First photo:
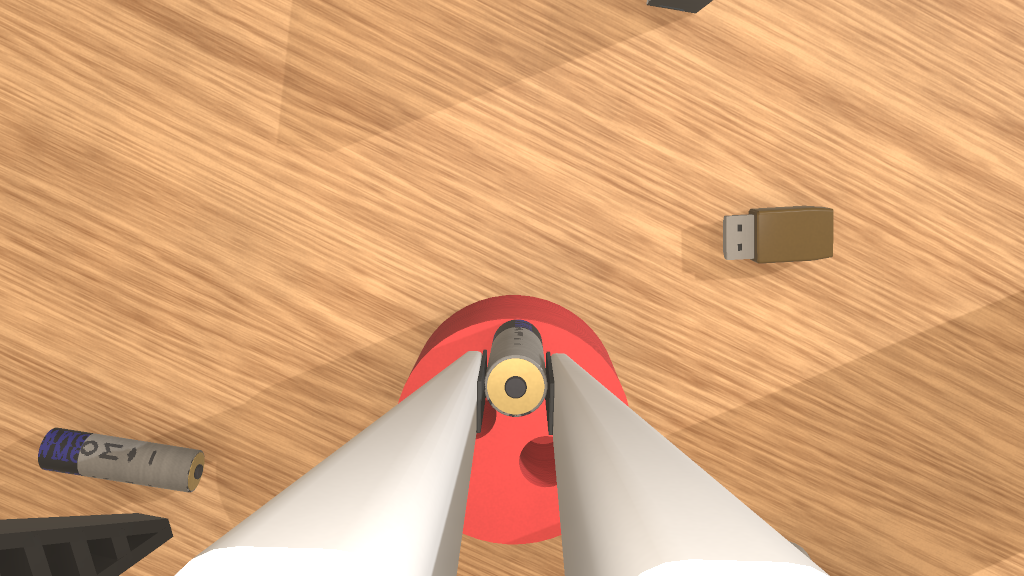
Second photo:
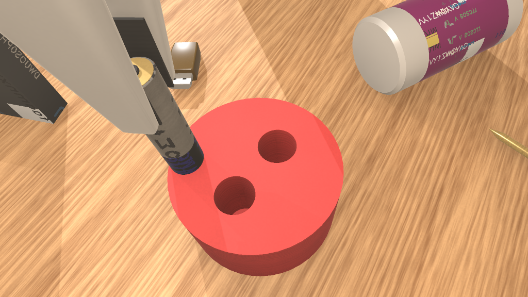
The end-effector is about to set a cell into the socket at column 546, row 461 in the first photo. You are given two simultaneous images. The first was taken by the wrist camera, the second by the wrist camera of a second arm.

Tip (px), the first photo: (517, 343)
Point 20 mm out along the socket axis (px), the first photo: (548, 491)
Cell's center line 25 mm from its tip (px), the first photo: (516, 362)
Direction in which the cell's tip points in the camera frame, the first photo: [0.01, -0.12, 0.99]
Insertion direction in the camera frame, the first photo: [0.01, -0.18, 0.98]
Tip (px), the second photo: (187, 159)
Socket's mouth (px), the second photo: (277, 145)
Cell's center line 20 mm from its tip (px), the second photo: (169, 132)
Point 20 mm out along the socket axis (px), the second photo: (275, 116)
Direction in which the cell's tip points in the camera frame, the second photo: [0.13, 0.52, 0.84]
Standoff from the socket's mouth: 0.5 mm
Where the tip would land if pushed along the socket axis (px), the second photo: (187, 160)
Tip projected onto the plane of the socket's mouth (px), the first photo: (517, 343)
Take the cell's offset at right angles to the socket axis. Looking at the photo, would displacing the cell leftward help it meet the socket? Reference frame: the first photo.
No
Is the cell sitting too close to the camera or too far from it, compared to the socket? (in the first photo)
Too close
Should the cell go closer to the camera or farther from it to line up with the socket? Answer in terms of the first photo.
Farther
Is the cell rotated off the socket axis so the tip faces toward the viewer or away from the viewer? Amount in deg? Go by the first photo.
3° away
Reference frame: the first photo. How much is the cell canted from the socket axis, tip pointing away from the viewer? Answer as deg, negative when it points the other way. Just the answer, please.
3
